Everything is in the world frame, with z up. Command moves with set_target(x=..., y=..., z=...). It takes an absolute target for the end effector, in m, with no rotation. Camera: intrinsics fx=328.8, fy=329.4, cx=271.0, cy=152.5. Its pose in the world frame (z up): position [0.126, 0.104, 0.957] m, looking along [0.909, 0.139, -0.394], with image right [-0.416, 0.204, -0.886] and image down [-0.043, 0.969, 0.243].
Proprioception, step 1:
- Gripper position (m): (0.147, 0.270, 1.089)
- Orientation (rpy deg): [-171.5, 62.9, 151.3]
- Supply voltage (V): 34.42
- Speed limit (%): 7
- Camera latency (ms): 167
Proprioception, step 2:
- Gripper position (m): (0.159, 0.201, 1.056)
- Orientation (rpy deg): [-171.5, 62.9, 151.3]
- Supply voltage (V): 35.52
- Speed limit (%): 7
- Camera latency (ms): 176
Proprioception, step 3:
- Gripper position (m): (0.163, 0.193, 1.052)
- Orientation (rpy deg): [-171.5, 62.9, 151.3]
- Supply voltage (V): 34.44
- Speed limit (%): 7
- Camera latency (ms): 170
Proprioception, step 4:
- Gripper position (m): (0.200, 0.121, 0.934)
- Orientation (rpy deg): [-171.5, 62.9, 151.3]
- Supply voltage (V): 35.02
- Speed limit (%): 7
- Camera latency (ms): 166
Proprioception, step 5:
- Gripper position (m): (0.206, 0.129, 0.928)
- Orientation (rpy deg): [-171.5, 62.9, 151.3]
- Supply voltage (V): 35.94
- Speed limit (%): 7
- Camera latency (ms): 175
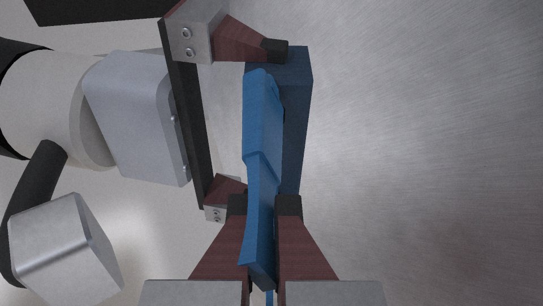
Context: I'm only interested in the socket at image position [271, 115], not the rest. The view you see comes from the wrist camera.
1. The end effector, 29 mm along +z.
set_target(x=0.206, y=0.129, z=0.957)

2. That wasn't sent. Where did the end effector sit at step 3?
(0.163, 0.193, 1.052)
